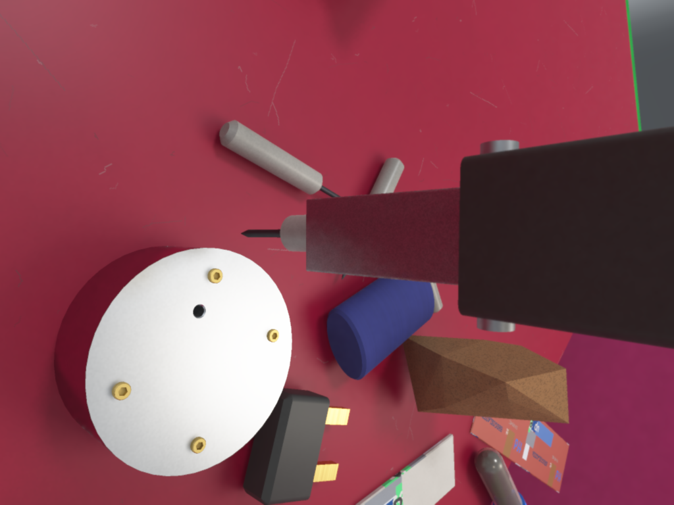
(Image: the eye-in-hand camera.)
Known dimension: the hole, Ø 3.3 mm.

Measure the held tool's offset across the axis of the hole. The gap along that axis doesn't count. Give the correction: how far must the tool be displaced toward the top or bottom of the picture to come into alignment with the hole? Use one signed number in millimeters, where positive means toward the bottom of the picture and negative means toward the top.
+23.1 mm
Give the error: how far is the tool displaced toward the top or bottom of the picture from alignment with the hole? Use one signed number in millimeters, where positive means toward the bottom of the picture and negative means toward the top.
-23.1 mm
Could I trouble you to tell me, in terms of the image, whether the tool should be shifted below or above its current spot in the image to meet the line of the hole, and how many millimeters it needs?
Below, 23.1 mm
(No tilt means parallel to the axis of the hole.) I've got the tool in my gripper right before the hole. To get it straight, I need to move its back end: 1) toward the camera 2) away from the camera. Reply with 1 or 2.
1
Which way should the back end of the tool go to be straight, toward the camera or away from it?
Toward the camera, by 3°.
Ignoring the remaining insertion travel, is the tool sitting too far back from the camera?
Yes.
